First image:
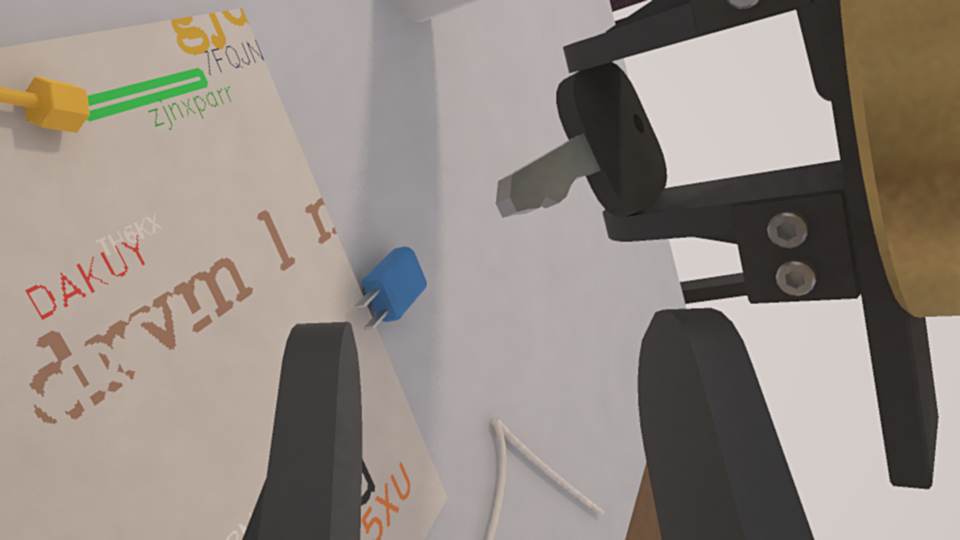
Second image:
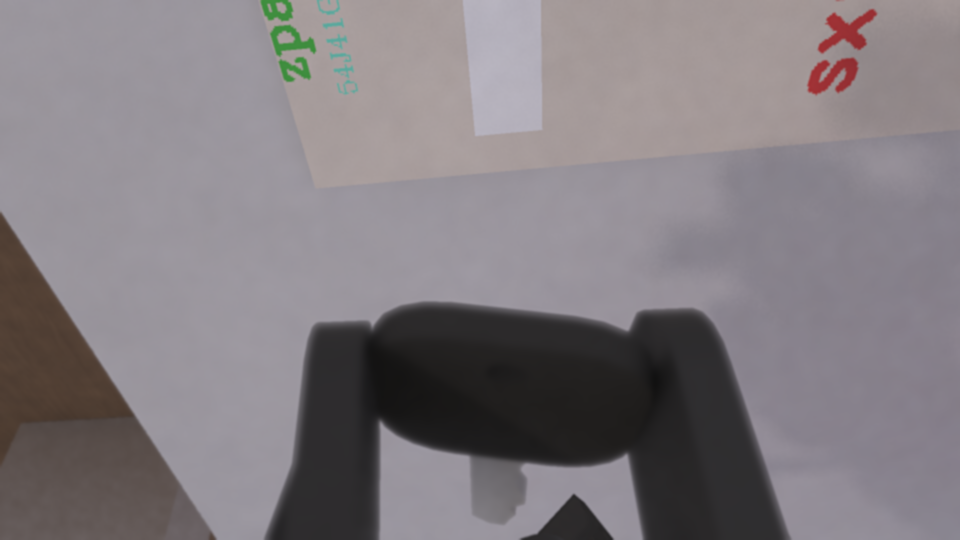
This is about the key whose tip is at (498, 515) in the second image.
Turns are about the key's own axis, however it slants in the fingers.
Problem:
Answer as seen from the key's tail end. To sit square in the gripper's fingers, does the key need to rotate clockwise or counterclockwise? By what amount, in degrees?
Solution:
11 degrees counterclockwise
